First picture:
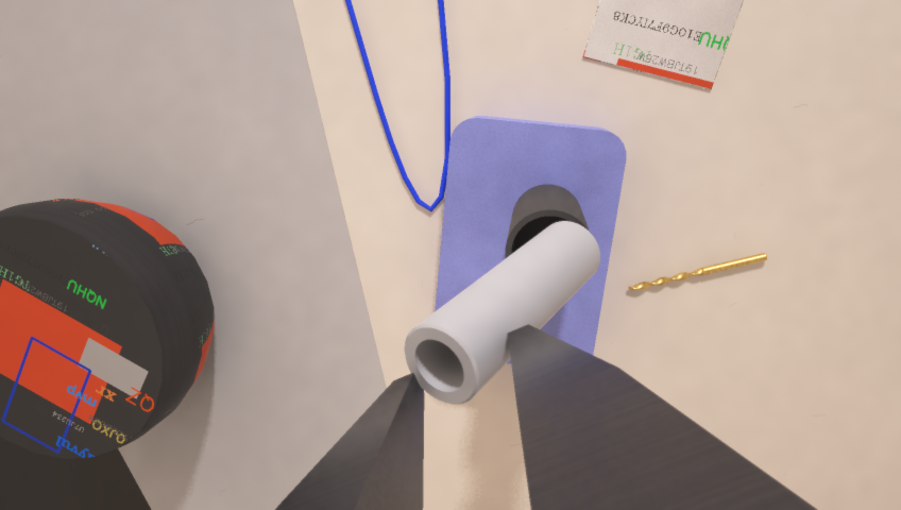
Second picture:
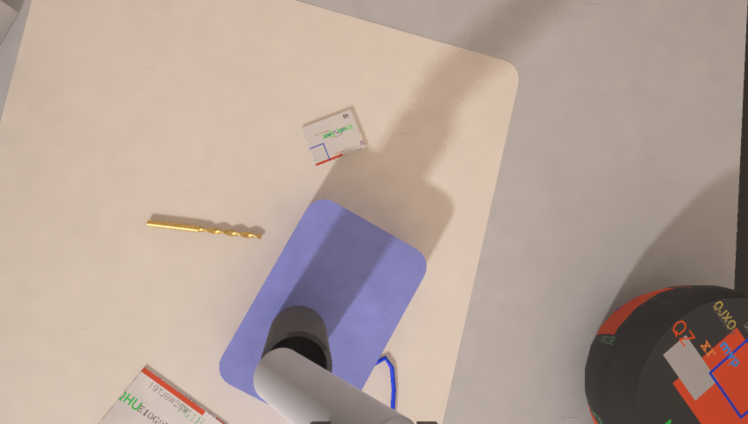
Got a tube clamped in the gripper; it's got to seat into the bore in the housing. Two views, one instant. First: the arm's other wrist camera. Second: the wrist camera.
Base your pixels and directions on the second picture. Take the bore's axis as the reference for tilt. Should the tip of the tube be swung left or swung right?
It should be swung right.

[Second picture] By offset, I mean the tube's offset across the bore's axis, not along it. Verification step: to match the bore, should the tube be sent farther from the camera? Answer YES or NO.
NO

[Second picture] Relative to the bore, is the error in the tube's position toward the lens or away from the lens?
Away from the lens

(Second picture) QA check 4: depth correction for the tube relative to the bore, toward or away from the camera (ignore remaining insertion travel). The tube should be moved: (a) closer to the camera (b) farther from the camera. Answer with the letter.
a

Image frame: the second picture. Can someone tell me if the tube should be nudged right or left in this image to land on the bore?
It should be nudged right.

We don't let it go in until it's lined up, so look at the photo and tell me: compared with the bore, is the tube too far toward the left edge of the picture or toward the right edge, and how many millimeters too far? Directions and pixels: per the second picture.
Toward the left edge, 6.7 mm

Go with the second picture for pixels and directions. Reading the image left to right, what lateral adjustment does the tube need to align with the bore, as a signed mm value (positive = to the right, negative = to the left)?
+6.7 mm
